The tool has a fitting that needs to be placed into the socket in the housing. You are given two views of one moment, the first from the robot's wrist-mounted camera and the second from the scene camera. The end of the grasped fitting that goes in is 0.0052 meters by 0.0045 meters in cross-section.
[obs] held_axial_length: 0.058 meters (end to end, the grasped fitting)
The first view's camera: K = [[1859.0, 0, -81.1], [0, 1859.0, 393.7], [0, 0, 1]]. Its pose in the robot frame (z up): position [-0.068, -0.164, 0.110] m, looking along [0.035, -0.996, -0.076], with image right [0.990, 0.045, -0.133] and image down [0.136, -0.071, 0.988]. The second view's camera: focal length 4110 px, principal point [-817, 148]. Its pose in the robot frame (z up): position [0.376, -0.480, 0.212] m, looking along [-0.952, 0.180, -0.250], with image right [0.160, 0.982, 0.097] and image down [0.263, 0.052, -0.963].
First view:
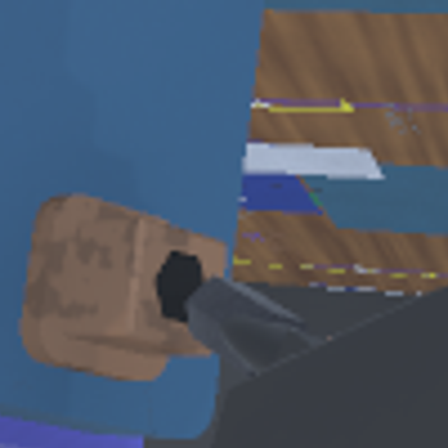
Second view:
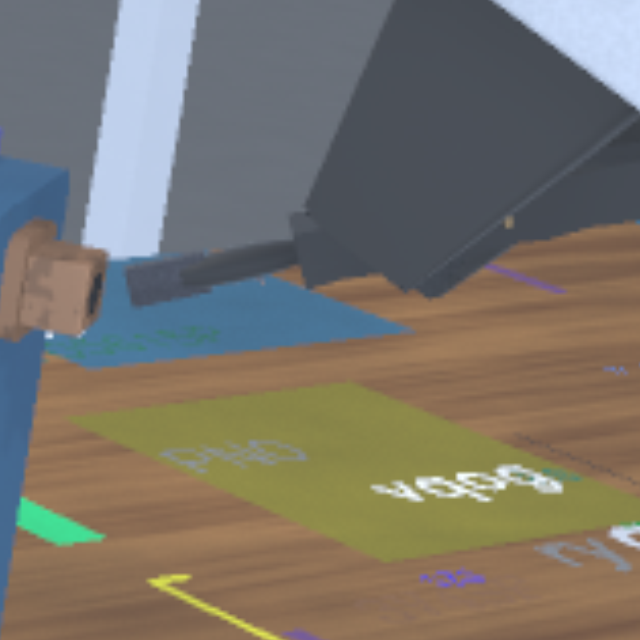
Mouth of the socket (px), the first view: [181, 287]
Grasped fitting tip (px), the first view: [215, 308]
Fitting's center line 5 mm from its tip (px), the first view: [249, 331]
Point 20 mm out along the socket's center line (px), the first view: [414, 280]
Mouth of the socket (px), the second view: [94, 294]
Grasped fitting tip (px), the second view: [128, 287]
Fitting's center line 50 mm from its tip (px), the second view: [583, 190]
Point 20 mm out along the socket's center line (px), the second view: [270, 332]
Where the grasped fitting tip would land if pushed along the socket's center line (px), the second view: [97, 280]
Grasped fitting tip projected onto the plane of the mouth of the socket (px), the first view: [177, 309]
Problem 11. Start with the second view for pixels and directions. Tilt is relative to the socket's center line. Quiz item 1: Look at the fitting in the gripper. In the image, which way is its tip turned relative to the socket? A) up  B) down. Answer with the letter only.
B
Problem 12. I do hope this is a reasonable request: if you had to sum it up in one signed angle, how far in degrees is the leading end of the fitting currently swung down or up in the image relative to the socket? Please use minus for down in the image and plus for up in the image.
-25°
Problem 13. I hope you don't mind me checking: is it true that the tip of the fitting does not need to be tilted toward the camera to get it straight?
Yes
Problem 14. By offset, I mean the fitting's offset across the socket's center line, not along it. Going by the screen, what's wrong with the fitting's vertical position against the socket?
It's high
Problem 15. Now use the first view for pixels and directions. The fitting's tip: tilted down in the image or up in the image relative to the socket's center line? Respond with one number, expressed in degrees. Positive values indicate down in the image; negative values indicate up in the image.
-18
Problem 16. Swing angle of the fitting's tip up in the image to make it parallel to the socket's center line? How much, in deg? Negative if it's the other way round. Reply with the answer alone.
-18
